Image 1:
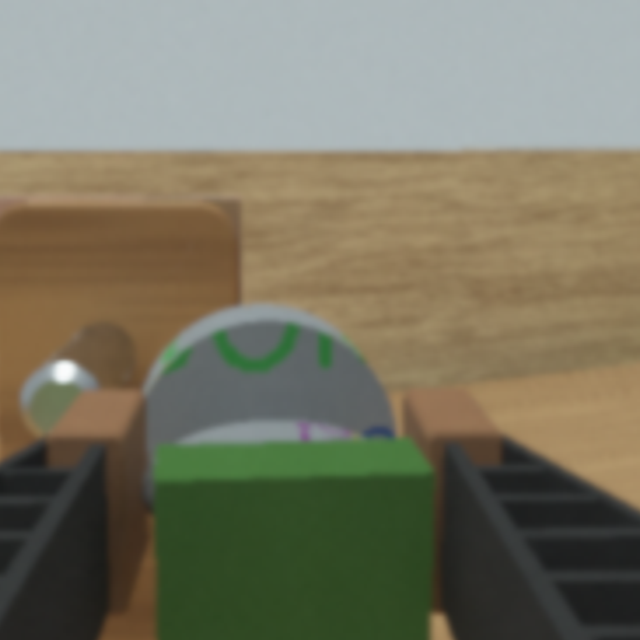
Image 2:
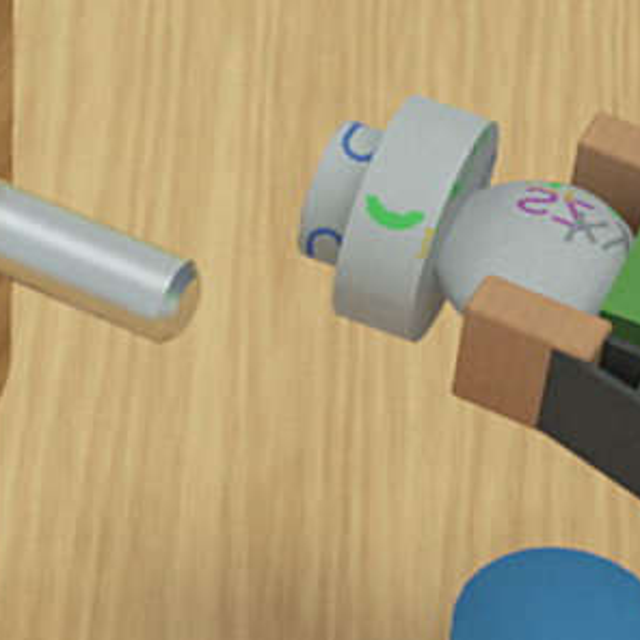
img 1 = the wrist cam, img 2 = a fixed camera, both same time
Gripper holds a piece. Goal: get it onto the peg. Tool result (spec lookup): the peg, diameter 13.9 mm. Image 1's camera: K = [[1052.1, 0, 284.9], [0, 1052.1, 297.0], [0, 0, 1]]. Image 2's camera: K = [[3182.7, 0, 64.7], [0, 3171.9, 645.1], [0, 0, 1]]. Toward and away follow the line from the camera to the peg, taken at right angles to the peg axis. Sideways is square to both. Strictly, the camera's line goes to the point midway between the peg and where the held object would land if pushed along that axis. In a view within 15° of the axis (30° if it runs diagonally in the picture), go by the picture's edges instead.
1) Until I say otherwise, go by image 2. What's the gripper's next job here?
Tilt the piece's tail end 3° toward the bottom of the picture and 4° toward the viewer, pivoting on its leading end. Move the piece 25.2 mm toward the bottom of the picture and 20.5 mm toward the viewer. Then slide it straight on.

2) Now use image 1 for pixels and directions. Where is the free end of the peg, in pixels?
(59, 408)

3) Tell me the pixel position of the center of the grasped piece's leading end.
(257, 408)

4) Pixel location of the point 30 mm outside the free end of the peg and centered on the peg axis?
(15, 462)

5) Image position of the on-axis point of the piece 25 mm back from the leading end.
(268, 457)

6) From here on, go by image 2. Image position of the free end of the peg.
(187, 307)

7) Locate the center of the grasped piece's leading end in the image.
(325, 187)

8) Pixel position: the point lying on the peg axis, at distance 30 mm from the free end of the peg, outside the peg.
(363, 382)

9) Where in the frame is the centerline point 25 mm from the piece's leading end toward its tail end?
(473, 239)

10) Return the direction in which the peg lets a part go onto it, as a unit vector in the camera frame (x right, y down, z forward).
[-0.87, -0.41, 0.29]

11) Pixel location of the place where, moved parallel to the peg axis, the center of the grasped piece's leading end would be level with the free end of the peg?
(285, 171)

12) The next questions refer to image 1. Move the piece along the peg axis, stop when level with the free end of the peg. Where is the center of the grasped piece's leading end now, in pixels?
(257, 398)

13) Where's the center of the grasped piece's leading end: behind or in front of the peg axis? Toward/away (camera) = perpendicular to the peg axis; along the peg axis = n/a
In front

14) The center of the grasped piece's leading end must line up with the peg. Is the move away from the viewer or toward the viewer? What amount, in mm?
14.8 mm away
